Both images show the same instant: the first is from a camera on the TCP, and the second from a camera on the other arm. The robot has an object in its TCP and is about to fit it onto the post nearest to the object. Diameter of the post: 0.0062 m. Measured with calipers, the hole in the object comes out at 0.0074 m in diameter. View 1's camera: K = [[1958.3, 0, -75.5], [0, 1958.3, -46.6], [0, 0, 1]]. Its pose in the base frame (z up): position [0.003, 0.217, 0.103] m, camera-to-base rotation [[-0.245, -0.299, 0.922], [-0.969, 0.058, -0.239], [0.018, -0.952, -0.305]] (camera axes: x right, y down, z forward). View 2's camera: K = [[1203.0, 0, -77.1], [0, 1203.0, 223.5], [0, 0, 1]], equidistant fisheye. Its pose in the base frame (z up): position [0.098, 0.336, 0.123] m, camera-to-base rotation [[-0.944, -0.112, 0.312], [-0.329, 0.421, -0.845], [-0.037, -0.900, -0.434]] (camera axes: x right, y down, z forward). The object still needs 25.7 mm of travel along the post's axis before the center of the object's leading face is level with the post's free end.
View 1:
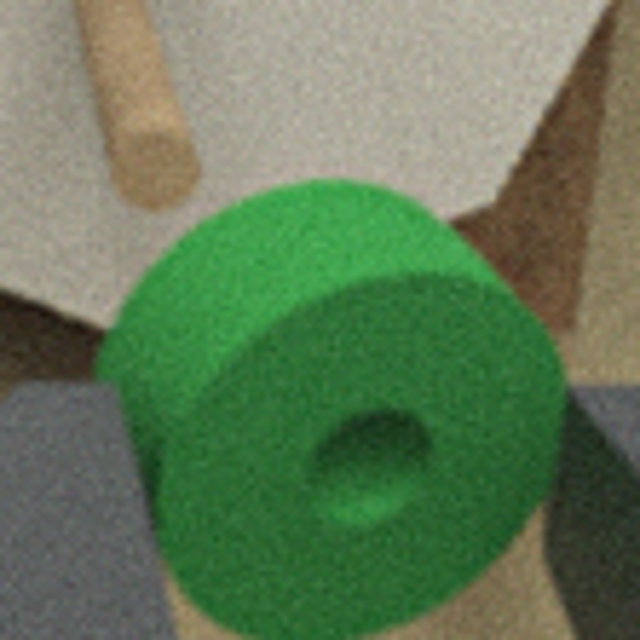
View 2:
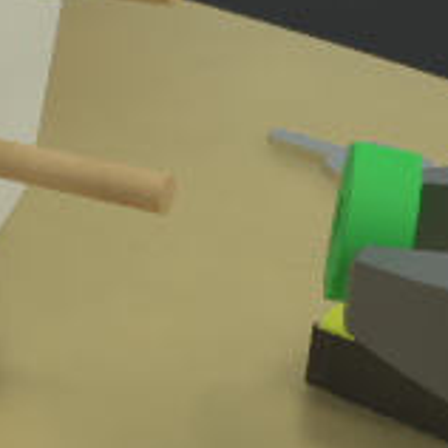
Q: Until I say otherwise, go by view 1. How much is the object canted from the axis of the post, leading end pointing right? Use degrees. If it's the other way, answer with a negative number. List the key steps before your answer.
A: Leading end at (287, 359)
10 mm back along its center line: (368, 467)
If it were straight, that would be at (321, 456)
The difference has a component of 42.4 px right
At about 19.3 px/mm, that's 42.4 / 19.3 = 2.2 mm
Its back end leans asin(2.2 / 10) = 13° that way, so its leading end points left
=> -13
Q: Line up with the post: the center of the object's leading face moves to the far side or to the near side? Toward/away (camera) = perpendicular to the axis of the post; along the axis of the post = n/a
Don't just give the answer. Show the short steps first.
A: View 1: leading end at (287, 359), post at (156, 172)
View 2: leading end at (338, 219), post at (167, 195)
Let g be the gap along the axis, d the offset away from view 1's camera, and s the offset to the right in view 1
s ≈ 4.3 mm
In view 1 it looks 12.1 mm out along the axis: 0.42 g + 0.91 d - 0.03 s = 12.1
In view 2 it looks 25.6 mm out along the axis: 0.94 g + 0.24 d + 0.24 s = 25.6
Solving: g = 25.7 mm, d = 1.6 mm
=> Near side
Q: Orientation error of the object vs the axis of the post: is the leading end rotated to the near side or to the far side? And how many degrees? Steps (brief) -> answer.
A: Leading end at (287, 359)
10 mm back along its center line: (368, 467)
If it were straight, that would be at (321, 456)
The difference has a component of 27.7 px to the far side
At about 16.59 px/mm, that's 27.7 / 16.59 = 1.7 mm
Its back end leans asin(1.7 / 10) = 10° that way, so its leading end points to the near side
=> 10° to the near side
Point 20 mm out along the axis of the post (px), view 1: (194, 309)
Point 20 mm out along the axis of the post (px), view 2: (292, 223)
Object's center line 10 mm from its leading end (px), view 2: (403, 232)
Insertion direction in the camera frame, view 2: [-0.83, -0.21, 0.51]
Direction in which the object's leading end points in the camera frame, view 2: [-0.95, -0.18, 0.26]
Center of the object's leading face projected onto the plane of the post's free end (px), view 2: (179, 184)
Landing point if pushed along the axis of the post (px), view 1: (222, 174)
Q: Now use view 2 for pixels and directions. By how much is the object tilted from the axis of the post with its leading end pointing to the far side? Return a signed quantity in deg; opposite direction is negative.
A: -16
